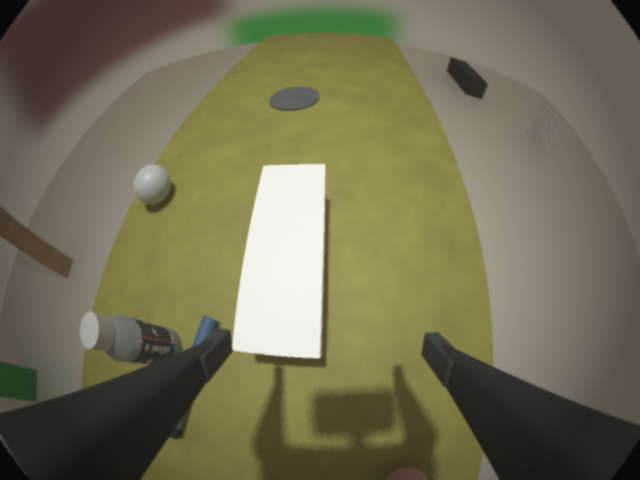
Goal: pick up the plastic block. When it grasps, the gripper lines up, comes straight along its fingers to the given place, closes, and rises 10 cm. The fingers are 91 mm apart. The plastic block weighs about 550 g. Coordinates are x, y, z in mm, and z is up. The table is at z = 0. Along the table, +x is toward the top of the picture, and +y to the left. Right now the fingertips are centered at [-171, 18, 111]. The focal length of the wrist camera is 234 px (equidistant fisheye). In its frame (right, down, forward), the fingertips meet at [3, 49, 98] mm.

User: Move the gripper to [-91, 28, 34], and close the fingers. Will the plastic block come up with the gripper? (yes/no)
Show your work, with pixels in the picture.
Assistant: Open fingertips: [263, 254] and [366, 256]
Their height above the table: 34 mm
Way in: a finger hits the plastic block at [246, 265].
Answer: no
